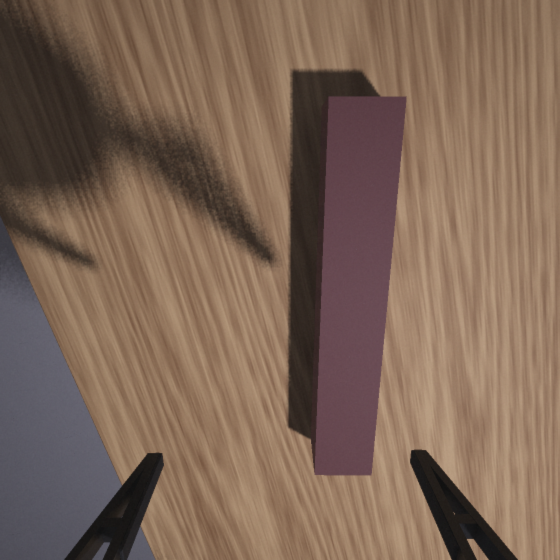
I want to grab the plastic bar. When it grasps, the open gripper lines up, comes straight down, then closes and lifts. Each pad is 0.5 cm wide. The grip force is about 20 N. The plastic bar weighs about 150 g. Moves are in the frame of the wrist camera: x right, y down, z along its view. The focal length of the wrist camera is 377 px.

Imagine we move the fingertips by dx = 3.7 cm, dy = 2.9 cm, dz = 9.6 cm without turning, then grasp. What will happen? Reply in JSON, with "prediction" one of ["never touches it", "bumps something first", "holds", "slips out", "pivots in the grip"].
{"prediction": "holds"}

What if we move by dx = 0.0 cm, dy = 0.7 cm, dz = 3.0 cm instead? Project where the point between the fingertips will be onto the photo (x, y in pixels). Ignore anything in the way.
(284, 440)
